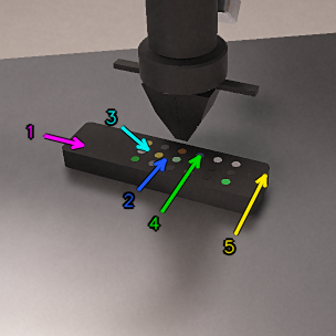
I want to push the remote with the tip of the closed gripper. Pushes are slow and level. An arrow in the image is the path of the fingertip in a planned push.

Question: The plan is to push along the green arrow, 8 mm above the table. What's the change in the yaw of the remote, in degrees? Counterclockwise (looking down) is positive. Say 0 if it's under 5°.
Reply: 33
